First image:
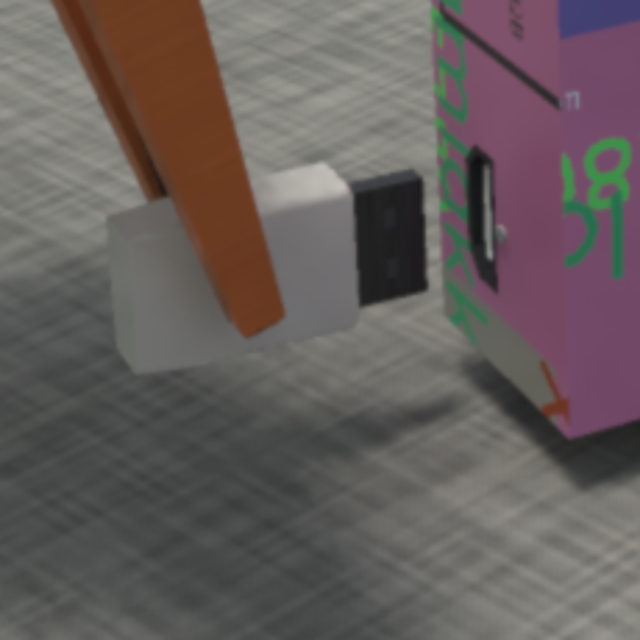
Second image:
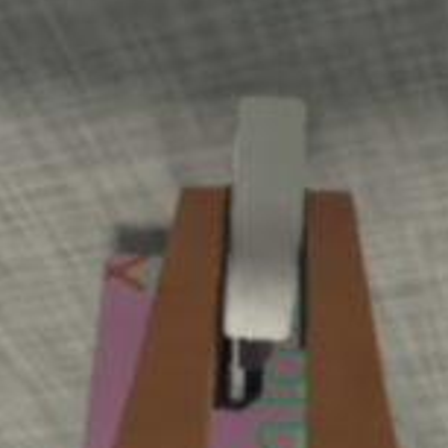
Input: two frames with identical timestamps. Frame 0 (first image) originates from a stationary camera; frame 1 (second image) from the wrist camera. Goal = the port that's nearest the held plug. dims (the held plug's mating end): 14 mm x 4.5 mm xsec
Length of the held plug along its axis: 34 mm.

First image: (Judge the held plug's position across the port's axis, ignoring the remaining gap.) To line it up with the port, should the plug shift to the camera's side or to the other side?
the camera's side
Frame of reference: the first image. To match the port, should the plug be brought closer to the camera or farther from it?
Closer
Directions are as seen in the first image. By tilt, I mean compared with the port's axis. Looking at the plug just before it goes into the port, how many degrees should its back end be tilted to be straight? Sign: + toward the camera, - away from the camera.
+2°
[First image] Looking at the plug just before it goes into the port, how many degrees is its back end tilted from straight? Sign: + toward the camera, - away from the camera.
-2°
